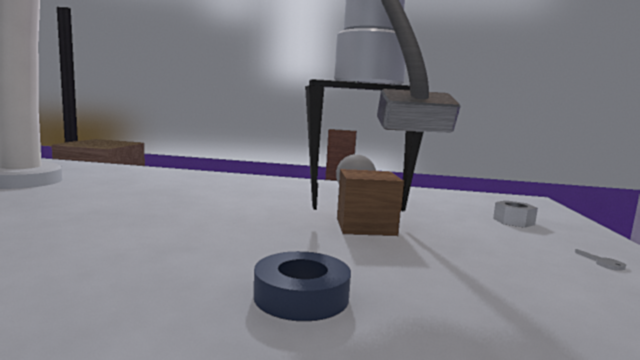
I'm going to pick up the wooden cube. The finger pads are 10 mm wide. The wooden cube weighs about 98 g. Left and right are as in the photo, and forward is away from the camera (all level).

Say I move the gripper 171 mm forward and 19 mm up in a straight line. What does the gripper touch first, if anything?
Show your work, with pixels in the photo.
Path of the gripper's tip: (358, 209) to (348, 165)
Height above the table: 18 mm to 37 mm
Nothing is in the way.
Answer: Nothing
